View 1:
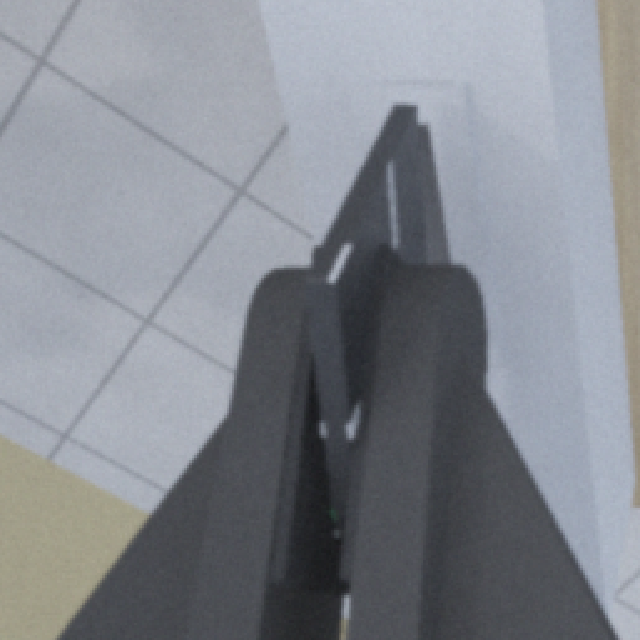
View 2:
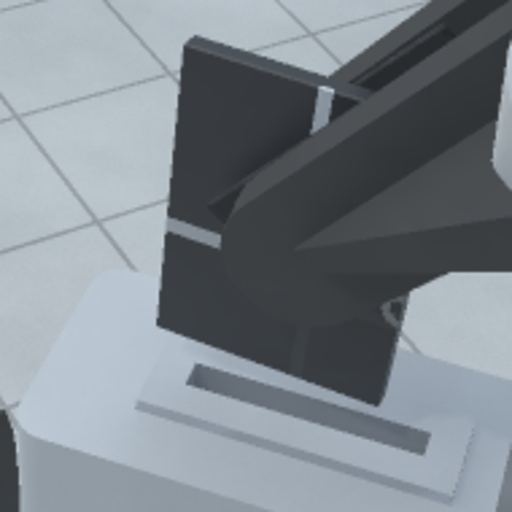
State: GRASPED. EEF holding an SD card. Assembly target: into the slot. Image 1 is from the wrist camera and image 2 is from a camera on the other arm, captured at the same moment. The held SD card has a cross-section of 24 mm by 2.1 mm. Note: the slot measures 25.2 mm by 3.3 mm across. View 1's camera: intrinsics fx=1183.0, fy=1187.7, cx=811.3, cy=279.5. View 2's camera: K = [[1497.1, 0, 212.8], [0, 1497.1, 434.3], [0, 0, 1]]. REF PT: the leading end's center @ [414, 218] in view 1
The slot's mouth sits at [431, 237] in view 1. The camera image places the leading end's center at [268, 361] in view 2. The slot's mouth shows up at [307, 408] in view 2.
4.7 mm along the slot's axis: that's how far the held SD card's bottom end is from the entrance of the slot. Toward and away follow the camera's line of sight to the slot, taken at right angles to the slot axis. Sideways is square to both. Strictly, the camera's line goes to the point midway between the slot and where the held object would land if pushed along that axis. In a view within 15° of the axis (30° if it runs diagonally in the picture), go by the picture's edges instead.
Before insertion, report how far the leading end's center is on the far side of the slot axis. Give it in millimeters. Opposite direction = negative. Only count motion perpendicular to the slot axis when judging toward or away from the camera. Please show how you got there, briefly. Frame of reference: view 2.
View 2: leading end at [268, 361], slot at [307, 408]
View 1: leading end at [414, 218], slot at [431, 237]
Let g be the gap along the axis, d the offset away from view 2's camera, and s the offset to the right in view 2
s ≈ -4.6 mm
In view 2 it looks 3.9 mm out along the axis: 0.68 g + 0.73 d + 0.02 s = 3.9
In view 1 it looks -0.9 mm out along the axis: 0.55 g - 0.57 d + 0.62 s = -0.9
Solving: g = 4.7 mm, d = 1.1 mm
Answer: 1.1
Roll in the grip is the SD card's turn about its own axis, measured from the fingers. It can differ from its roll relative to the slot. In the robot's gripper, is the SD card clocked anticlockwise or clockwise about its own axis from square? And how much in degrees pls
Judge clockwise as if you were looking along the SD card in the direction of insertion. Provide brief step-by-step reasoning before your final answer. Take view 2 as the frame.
Across its leading end, its midline runs from [160, 322] to [381, 402]
Square in the fingers, that would run from [155, 330] to [385, 393]
So it's rolled about 7° clockwise
Answer: Clockwise, 7 deg
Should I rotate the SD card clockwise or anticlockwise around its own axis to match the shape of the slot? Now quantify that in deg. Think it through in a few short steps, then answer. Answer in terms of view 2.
Across its leading end, its midline runs from [160, 322] to [381, 402]
Matched to the slot, that would run from [156, 328] to [384, 395]
So it's rolled about 5° clockwise
Answer: Anticlockwise, 5 deg
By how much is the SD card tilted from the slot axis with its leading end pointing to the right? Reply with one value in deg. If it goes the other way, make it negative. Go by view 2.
-1
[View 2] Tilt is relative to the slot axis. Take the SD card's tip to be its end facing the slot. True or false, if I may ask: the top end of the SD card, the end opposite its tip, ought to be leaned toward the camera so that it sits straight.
True
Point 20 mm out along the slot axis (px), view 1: [371, 346]
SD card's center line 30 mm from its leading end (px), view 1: [341, 401]
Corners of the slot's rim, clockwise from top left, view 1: [395, 123], [429, 124], [464, 339], [433, 339]
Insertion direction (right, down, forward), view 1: [-0.01, -0.51, 0.86]
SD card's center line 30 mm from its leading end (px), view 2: [312, 99]
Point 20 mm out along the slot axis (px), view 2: [334, 261]
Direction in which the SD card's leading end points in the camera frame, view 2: [-0.10, 0.72, 0.69]
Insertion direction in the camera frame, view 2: [-0.07, 0.66, 0.75]
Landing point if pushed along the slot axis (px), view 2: [264, 393]
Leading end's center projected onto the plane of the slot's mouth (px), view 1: [427, 196]
